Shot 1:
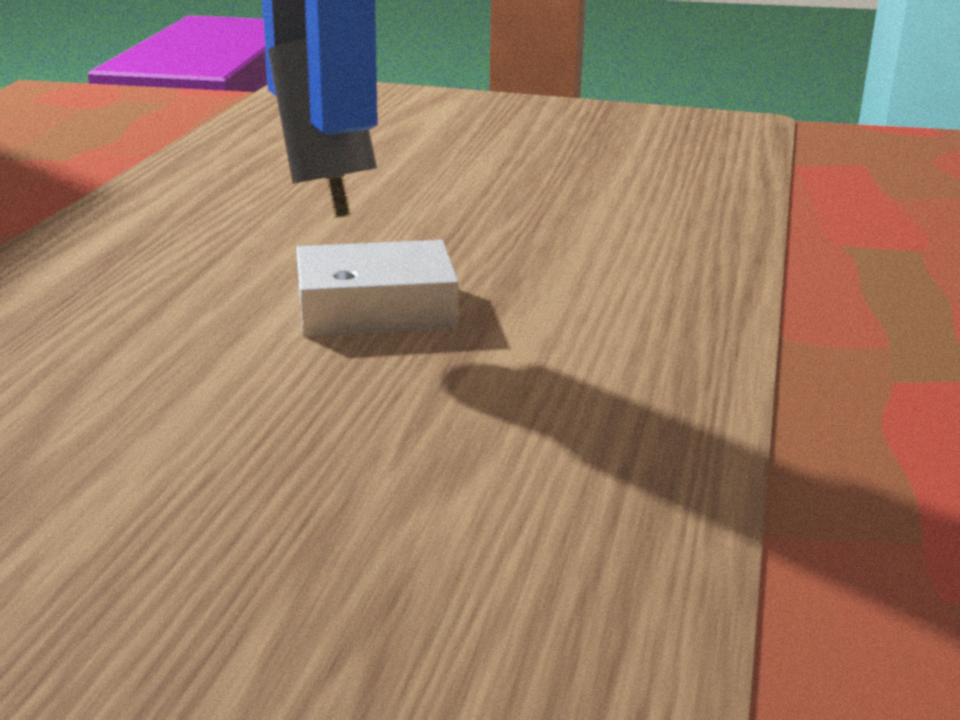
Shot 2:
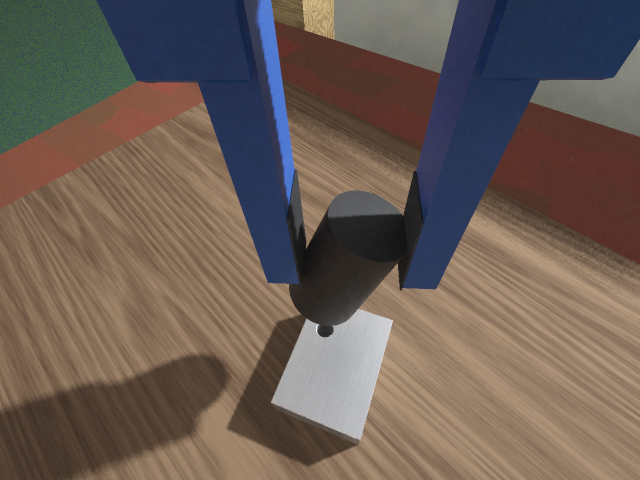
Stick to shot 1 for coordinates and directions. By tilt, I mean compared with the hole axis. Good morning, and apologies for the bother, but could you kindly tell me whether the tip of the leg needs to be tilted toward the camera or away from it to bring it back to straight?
Away
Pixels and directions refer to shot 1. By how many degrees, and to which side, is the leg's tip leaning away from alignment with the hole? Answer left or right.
9 degrees, right
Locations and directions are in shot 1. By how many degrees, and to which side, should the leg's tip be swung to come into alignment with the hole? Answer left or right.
9 degrees, left
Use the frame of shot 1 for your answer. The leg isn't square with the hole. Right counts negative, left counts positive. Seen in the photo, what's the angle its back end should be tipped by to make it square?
-9°
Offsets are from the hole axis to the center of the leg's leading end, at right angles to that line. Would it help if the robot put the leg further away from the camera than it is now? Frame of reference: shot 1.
Yes
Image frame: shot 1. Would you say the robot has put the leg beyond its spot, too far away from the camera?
No
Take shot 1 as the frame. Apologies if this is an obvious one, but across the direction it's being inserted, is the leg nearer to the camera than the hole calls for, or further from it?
nearer
